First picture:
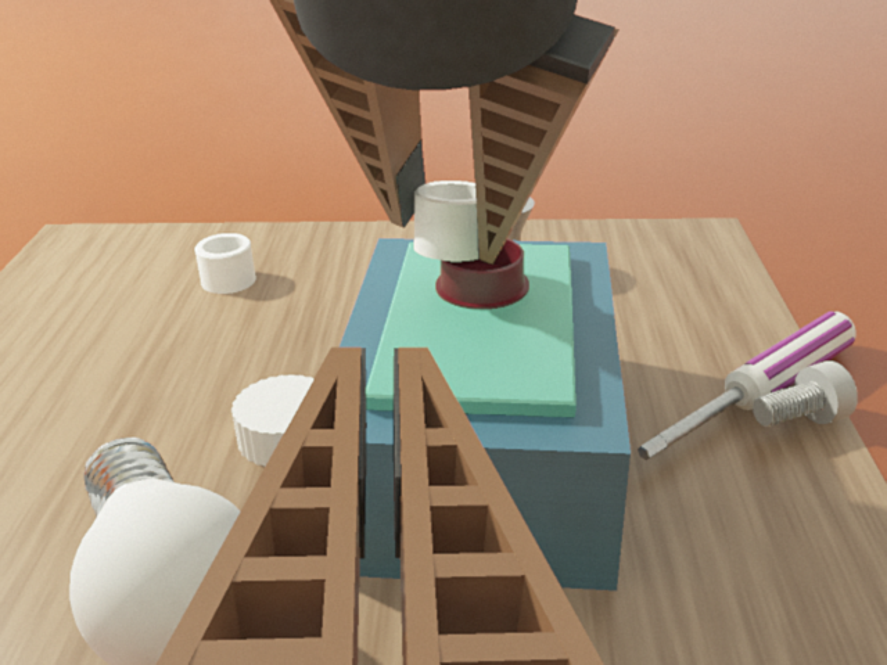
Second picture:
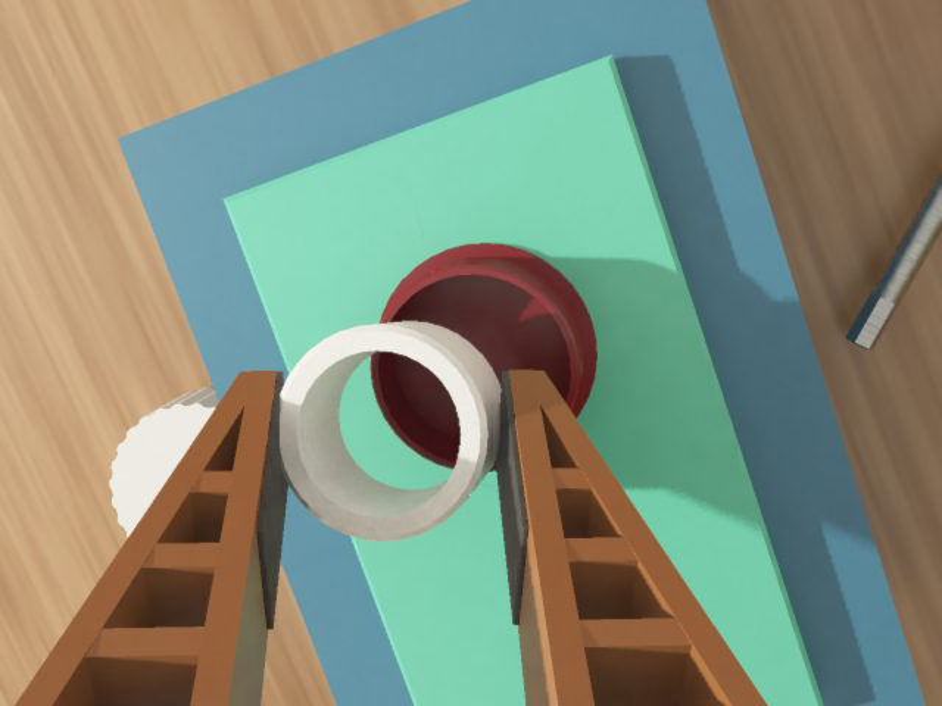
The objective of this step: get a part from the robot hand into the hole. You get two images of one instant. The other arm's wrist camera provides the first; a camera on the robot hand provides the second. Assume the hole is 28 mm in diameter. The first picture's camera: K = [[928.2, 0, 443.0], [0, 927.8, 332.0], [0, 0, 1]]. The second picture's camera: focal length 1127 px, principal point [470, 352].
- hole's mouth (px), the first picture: [482, 252]
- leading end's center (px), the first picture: [452, 247]
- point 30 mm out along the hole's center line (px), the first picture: [481, 173]
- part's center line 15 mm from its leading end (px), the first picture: [454, 206]
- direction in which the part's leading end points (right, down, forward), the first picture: [-0.03, 0.91, 0.41]
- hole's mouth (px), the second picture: [473, 371]
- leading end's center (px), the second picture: [410, 416]
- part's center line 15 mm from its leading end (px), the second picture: [387, 428]
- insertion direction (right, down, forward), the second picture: [0.14, -0.18, 0.97]
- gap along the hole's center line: 3 mm
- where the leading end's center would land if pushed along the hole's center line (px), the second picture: [414, 411]
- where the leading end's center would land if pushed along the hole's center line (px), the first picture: [452, 255]

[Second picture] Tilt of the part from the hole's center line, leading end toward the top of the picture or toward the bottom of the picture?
down

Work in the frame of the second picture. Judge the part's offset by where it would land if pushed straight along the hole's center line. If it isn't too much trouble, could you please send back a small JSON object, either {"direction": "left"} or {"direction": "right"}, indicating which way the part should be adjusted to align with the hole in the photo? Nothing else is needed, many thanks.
{"direction": "right"}

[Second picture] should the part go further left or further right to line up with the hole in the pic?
further right

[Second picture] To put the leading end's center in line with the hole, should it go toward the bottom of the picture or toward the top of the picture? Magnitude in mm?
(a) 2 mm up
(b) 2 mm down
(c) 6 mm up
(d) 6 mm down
c

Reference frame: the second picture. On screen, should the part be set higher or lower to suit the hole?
higher

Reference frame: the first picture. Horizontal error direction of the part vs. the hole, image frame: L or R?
L

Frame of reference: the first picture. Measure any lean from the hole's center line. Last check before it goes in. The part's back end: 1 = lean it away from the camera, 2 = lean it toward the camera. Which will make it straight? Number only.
2

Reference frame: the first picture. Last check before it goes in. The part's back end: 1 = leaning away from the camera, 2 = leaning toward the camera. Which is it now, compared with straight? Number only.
1
